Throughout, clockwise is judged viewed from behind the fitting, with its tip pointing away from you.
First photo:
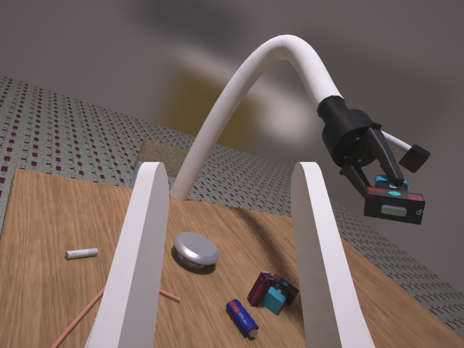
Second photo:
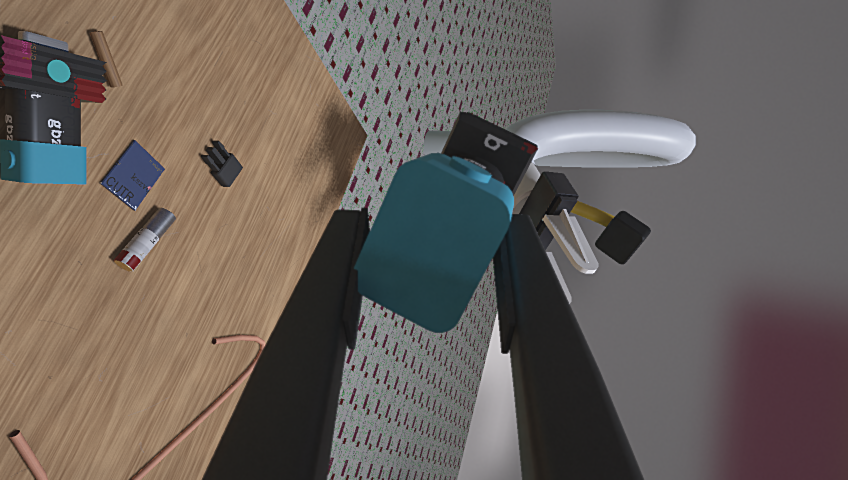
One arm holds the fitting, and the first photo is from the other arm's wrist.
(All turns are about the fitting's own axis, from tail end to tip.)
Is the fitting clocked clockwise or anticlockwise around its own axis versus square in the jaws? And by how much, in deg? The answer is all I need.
clockwise, 23°

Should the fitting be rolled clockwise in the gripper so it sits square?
no

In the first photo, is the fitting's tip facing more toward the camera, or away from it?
toward
